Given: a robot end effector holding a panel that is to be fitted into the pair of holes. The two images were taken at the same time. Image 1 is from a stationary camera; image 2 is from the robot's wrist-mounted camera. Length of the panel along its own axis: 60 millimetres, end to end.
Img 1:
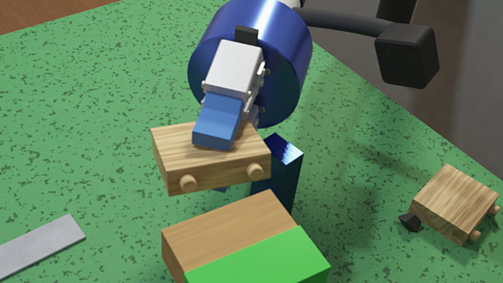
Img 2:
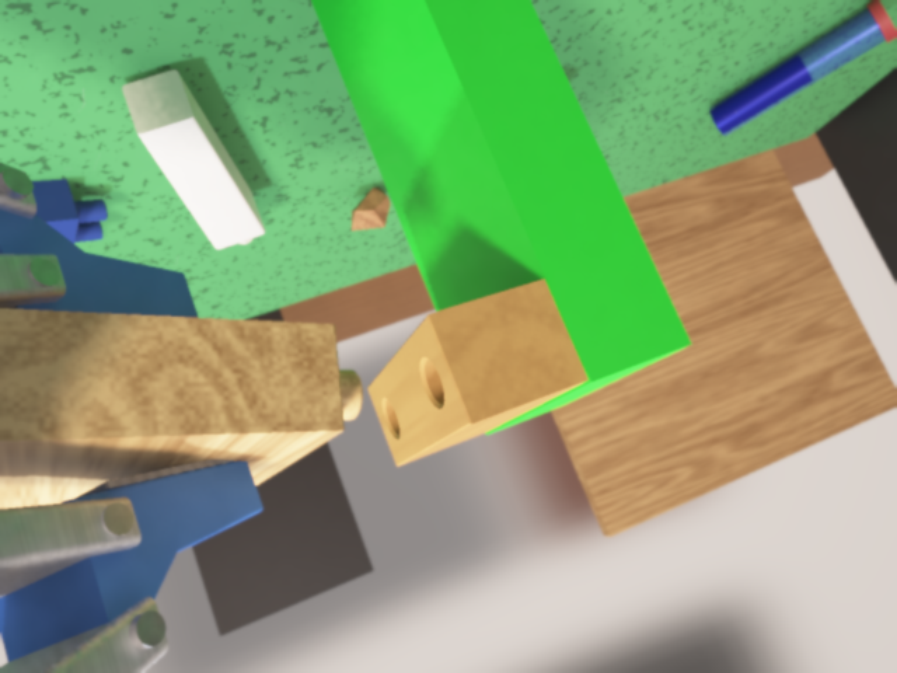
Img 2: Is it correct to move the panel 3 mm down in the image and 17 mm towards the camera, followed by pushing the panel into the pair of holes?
No. That move goes the wrong way. Swing the panel's rear end 17° down in the image and 10° away from the camera, pivoting on its leading end. Move the panel 3 mm down in the image and 17 mm away from the camera. Then guide it straight in.

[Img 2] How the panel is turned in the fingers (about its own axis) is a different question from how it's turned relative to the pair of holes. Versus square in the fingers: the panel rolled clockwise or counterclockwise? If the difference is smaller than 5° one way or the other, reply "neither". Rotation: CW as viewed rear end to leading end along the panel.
neither
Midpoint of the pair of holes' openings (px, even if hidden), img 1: [216, 222]
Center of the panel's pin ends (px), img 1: [223, 181]
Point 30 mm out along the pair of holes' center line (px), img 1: [191, 183]
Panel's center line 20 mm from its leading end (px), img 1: [214, 163]
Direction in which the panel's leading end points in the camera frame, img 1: [0.31, 0.47, -0.83]
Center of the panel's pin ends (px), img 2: [318, 420]
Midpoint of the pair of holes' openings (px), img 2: [409, 402]
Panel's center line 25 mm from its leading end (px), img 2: [188, 423]
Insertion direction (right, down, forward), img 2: [0.88, -0.28, 0.38]
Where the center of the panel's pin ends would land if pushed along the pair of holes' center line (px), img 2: [427, 382]
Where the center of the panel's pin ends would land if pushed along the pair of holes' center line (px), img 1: [245, 211]
